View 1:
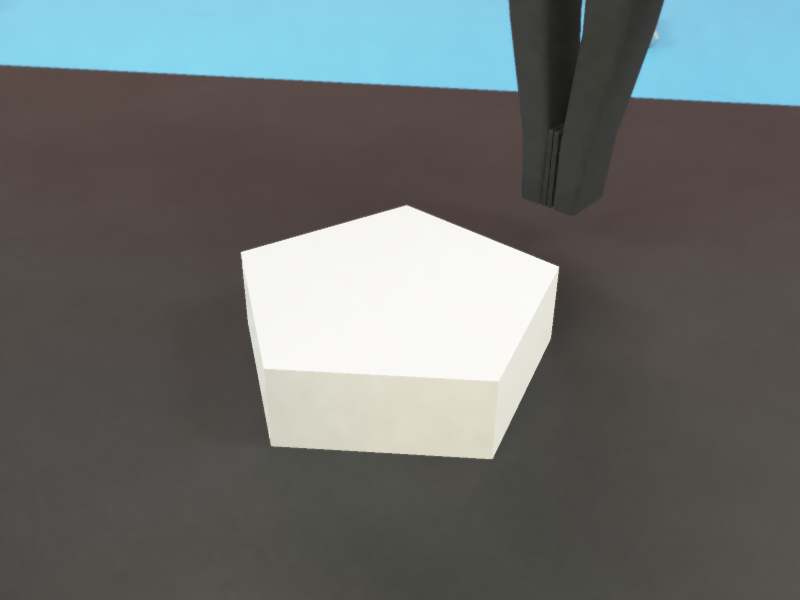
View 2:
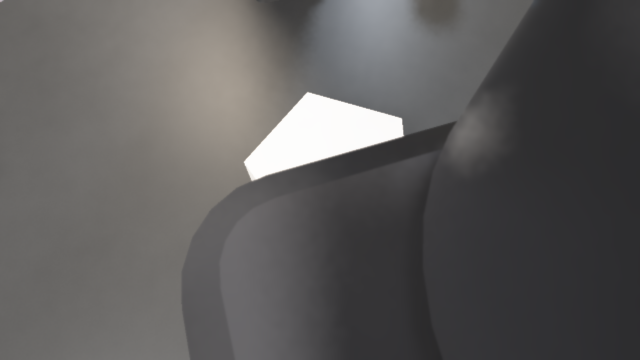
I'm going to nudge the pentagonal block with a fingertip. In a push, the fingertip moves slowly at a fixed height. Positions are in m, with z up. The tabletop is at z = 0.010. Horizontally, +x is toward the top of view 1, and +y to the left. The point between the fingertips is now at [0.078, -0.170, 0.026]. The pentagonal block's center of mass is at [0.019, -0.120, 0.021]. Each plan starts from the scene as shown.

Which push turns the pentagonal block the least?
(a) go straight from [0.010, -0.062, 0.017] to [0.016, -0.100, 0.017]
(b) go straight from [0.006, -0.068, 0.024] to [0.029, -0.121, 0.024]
(a)
